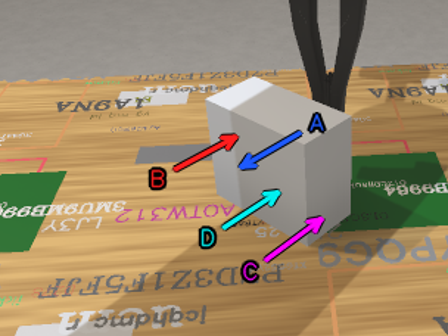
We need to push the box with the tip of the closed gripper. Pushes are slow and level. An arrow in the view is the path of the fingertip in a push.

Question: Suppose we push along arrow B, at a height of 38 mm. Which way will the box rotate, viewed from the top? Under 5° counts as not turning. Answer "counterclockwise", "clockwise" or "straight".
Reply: clockwise
